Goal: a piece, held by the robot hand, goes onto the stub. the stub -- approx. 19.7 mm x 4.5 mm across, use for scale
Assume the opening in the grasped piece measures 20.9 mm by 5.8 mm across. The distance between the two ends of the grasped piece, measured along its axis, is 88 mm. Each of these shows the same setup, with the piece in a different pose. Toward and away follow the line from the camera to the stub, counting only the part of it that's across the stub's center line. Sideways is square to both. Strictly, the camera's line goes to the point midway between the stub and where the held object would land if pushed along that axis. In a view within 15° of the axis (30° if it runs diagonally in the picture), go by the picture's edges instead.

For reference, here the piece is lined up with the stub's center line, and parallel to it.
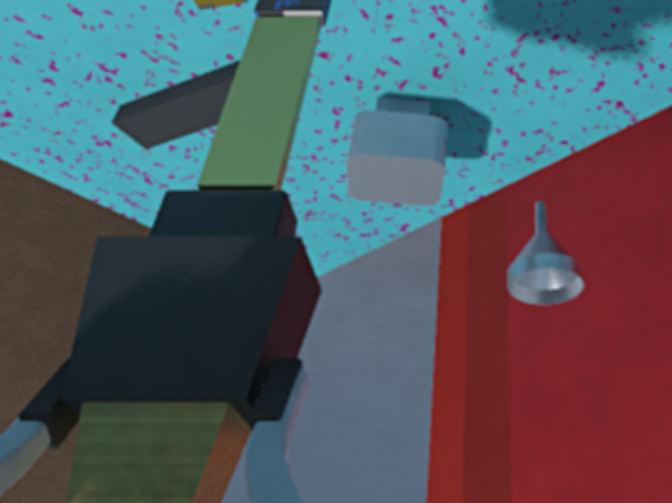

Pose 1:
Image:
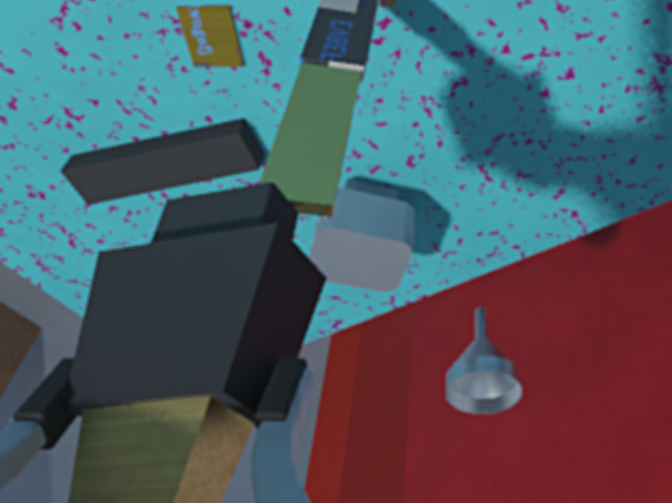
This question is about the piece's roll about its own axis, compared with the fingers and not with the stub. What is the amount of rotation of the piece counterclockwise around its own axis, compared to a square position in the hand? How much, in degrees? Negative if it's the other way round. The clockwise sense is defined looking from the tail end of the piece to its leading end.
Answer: 15
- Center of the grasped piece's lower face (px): (233, 206)
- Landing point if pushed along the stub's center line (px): (237, 195)
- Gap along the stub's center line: 3.8 mm
